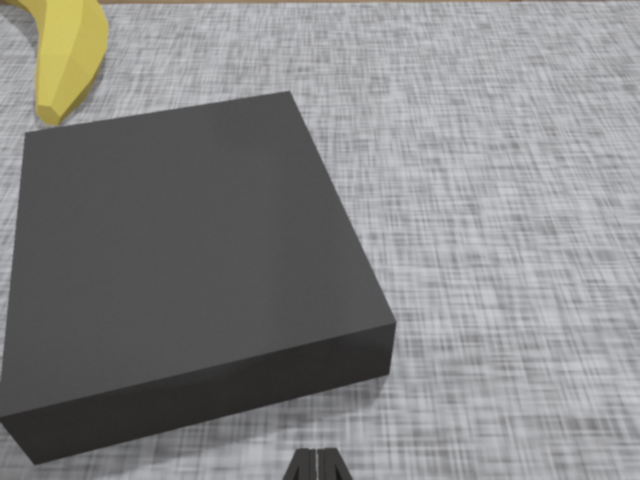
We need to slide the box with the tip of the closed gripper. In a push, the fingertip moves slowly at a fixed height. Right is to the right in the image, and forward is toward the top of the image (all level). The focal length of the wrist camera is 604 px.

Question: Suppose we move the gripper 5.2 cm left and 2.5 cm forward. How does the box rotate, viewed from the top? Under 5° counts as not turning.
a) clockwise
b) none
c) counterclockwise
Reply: a

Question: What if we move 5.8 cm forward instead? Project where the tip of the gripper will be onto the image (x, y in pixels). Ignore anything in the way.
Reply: [317, 276]

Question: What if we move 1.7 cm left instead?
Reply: [247, 458]

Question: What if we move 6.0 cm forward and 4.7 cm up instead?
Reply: [316, 147]

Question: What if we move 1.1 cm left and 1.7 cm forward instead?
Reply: [273, 394]

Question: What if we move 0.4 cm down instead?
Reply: [317, 465]
